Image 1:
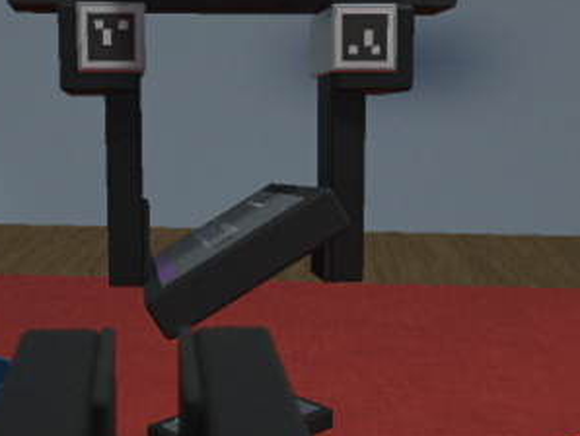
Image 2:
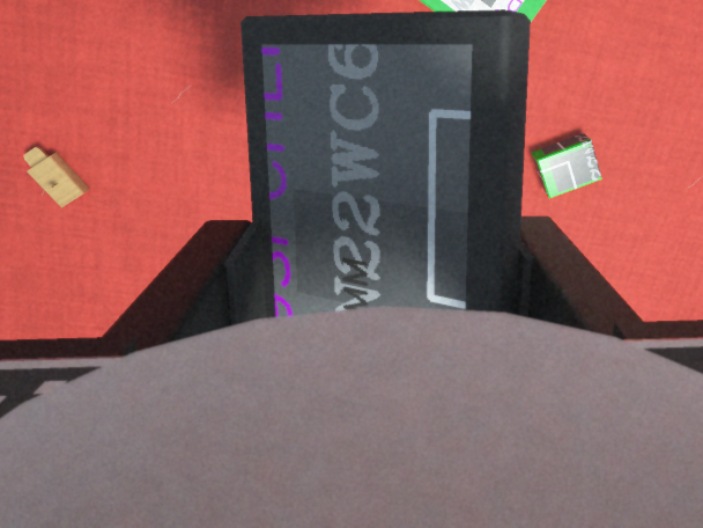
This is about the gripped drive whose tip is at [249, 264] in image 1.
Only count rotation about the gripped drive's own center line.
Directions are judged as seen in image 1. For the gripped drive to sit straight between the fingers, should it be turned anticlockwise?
no
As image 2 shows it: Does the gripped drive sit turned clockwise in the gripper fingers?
yes
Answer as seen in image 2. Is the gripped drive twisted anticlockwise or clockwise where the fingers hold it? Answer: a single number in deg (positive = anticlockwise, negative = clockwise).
-31.0
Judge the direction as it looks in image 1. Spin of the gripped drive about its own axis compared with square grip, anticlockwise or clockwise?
anticlockwise
